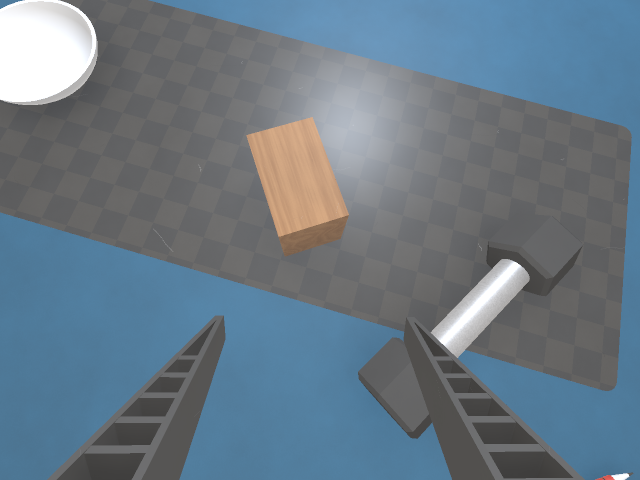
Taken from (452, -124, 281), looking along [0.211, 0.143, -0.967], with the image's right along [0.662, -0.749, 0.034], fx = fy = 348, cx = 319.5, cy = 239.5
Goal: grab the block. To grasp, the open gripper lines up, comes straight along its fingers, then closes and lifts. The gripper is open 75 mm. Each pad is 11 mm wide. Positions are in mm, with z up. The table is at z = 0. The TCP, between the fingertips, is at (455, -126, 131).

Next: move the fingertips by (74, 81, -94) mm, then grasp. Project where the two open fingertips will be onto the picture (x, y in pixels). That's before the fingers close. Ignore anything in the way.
(247, 178) and (346, 180)

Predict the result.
It's held firmly, and lifts cleanly.

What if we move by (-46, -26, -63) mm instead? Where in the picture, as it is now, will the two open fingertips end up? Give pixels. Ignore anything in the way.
(224, 426) and (360, 425)

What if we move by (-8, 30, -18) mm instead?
(176, 297) and (336, 298)

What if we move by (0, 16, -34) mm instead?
(217, 306) and (363, 308)

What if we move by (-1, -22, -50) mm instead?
(272, 357) and (409, 357)

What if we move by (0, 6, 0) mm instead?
(214, 317) and (393, 318)

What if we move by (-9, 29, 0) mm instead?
(160, 296) and (339, 298)

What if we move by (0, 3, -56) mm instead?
(243, 324) and (374, 325)

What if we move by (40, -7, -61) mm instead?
(303, 284) and (426, 285)
